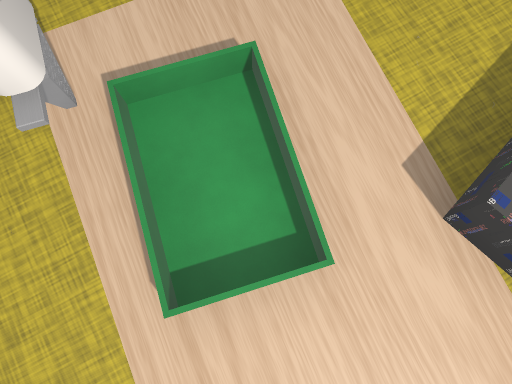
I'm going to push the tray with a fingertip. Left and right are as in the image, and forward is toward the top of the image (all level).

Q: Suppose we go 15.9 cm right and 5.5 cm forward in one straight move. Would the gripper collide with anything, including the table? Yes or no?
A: Yes
